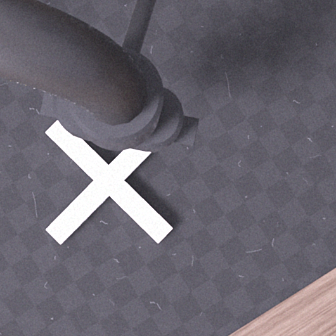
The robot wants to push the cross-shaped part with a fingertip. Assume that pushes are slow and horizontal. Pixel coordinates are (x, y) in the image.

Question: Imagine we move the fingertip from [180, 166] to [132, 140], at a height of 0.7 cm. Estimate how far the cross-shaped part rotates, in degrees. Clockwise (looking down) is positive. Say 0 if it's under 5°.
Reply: -21

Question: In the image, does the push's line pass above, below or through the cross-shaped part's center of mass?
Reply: Above it

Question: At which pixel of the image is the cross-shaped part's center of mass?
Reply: [109, 180]

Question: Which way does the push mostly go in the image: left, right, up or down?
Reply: left
